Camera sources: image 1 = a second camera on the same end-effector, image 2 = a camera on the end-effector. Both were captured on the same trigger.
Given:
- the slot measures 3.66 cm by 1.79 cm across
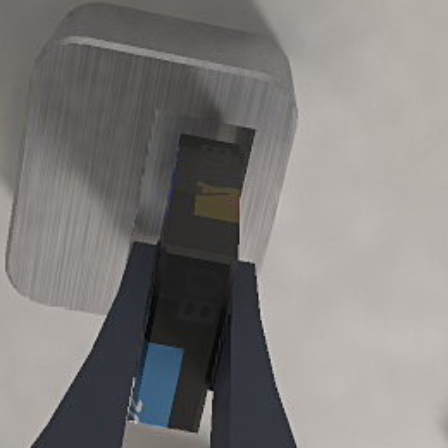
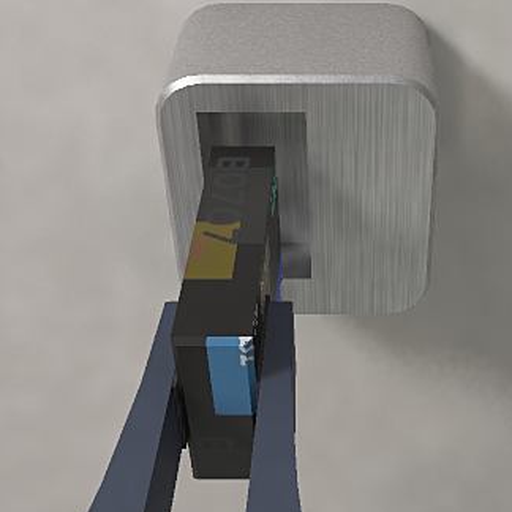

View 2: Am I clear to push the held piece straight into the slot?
Yes. It's lined up and straight, so guide it straight in.
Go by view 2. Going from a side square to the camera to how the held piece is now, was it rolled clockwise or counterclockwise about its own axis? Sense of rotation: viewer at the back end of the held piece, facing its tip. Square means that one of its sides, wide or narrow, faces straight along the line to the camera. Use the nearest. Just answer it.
counterclockwise
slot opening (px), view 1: (186, 212)
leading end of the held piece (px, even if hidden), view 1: (194, 211)
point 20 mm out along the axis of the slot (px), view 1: (180, 264)
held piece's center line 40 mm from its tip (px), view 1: (182, 328)
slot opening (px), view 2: (257, 201)
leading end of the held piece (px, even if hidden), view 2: (249, 212)
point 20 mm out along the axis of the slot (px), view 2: (247, 279)
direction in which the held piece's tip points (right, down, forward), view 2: [0.00, -0.58, 0.81]
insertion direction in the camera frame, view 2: [0.00, -0.58, 0.81]
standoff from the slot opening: 1.5 mm
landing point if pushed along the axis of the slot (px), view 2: (250, 206)
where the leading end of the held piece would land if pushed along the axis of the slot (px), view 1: (194, 207)
